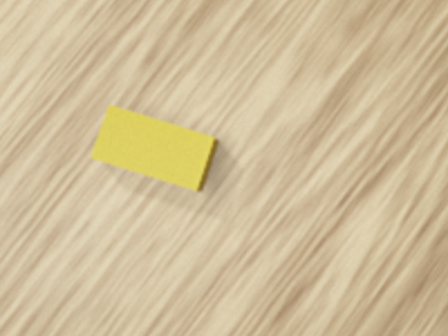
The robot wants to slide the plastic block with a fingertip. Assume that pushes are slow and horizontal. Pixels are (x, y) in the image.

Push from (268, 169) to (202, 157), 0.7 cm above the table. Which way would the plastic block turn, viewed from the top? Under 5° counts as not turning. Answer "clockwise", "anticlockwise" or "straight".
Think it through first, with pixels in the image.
In the image, it goes mostly left.
The center of mass is at (156, 149).
The push's line passes through the center of mass.
Pushing left, through the center of mass, slides it with almost no turn.
Answer: straight
